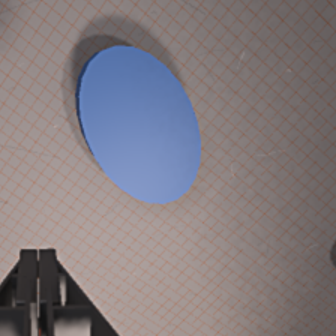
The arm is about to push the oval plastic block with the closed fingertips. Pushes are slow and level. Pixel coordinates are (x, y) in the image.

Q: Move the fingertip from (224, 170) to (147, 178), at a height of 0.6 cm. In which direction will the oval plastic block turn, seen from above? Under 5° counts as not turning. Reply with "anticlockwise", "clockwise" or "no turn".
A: clockwise

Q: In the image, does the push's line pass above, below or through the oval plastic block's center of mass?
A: Below it

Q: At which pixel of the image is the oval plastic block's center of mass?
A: (136, 127)
